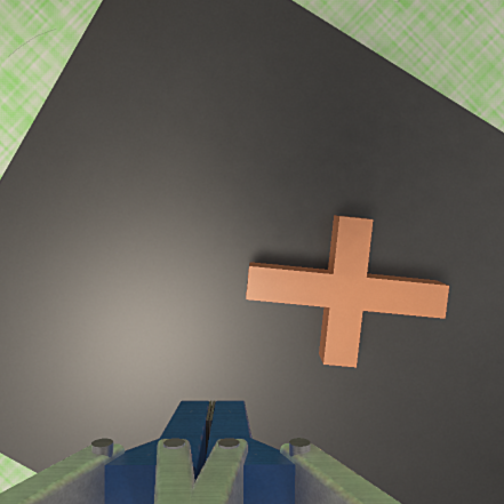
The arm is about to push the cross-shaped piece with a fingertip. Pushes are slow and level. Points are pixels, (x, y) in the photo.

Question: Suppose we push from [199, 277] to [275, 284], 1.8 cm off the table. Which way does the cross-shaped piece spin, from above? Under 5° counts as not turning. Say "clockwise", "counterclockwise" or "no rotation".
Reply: no rotation
